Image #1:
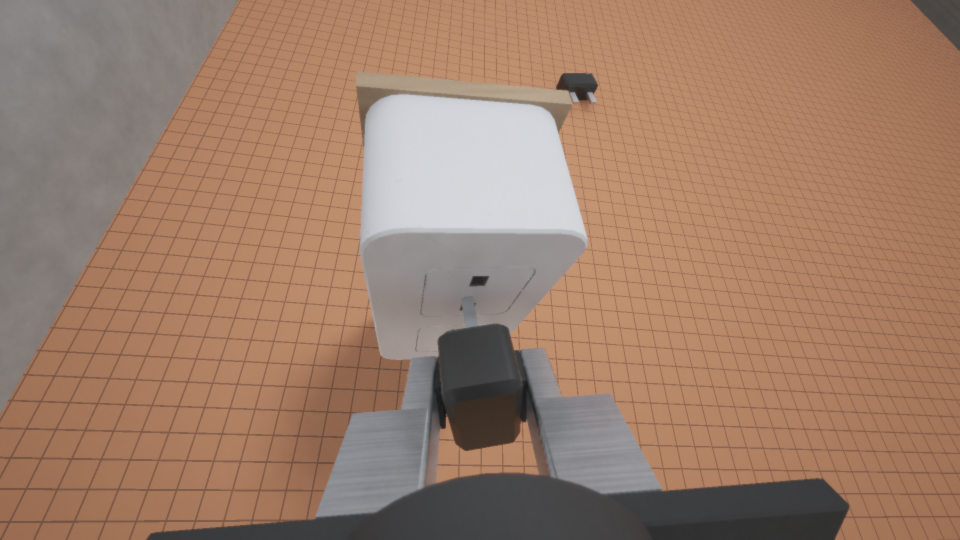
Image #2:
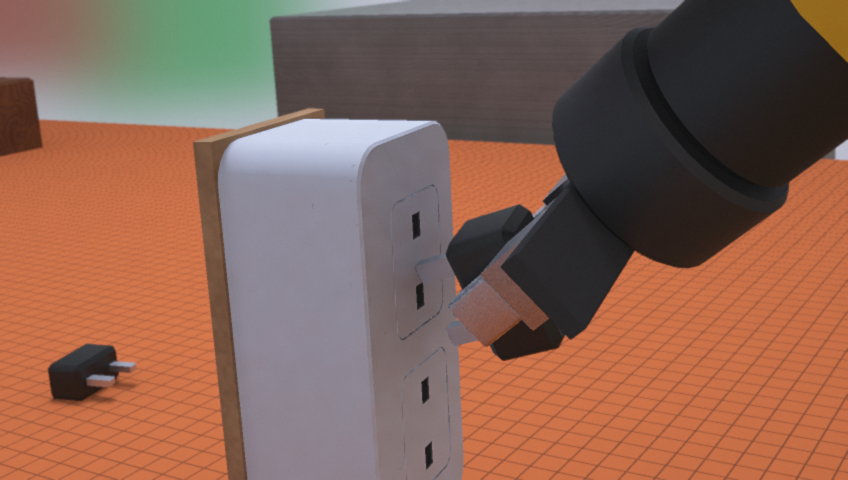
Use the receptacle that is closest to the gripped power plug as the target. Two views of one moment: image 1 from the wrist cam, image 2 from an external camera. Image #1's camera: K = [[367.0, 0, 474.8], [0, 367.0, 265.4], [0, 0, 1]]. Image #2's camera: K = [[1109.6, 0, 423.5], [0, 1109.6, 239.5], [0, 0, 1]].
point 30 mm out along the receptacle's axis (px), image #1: (482, 387)
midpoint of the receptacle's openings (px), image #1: (472, 295)
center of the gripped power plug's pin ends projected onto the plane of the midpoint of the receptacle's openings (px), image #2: (421, 302)
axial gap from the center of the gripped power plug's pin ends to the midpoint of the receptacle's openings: 5 mm
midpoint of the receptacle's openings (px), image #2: (418, 260)
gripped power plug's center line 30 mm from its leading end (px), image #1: (482, 400)
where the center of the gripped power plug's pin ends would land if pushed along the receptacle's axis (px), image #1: (468, 309)

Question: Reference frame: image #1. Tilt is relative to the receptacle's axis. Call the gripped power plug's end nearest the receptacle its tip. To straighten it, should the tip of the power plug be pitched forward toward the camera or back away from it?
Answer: The tip should be pitched forward toward the camera.

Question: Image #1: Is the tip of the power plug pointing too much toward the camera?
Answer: No
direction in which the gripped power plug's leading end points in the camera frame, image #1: [-0.14, -0.69, 0.71]
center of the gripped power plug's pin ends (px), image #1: (469, 321)

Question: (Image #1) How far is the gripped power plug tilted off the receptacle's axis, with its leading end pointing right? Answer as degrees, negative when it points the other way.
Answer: -3

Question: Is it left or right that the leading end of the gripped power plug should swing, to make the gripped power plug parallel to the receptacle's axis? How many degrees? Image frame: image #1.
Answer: right, 3 degrees

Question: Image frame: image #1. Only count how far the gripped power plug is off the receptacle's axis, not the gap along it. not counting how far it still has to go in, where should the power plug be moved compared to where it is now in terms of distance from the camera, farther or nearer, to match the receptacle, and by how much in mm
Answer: nearer, 13 mm

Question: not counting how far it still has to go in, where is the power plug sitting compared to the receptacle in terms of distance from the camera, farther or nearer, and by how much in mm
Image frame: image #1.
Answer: farther, 13 mm
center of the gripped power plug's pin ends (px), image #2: (435, 304)

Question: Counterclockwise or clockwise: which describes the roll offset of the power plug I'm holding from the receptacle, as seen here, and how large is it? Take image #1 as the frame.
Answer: Counterclockwise, 12°.
